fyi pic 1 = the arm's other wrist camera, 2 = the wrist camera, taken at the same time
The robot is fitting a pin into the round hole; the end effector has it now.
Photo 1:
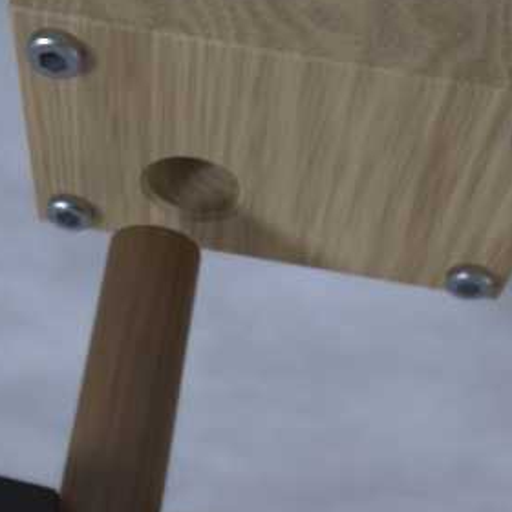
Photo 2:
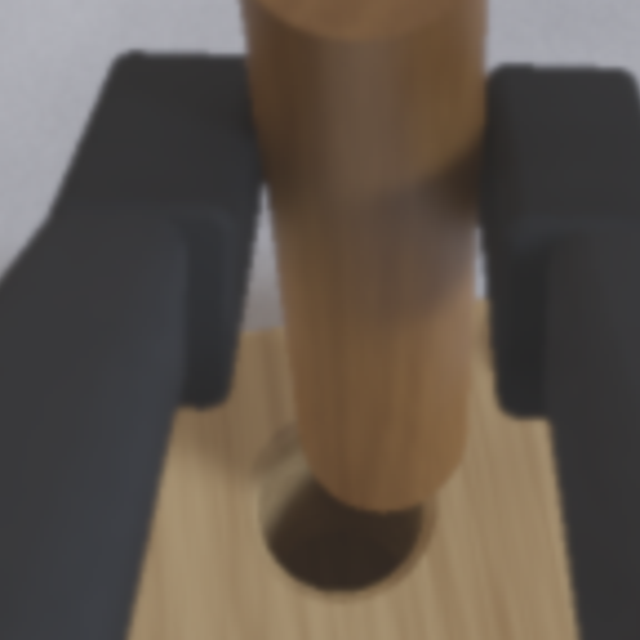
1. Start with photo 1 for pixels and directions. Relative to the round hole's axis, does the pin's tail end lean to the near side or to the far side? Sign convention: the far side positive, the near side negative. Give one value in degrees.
0.5
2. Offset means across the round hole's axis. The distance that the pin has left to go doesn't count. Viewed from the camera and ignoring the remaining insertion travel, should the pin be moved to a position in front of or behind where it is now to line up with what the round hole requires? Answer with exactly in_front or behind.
in_front
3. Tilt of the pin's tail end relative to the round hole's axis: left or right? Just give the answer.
Right
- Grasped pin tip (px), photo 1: (155, 250)
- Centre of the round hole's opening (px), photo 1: (193, 190)
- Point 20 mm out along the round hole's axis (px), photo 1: (166, 316)
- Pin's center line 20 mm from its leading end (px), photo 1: (131, 383)
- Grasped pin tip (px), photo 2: (383, 425)
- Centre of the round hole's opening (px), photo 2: (341, 501)
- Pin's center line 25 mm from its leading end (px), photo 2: (377, 283)
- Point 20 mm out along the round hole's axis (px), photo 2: (342, 407)
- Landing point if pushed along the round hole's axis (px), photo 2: (381, 466)
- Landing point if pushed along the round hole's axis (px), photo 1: (167, 195)
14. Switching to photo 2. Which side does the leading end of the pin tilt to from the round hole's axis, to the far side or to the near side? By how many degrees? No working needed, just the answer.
0.3° to the near side
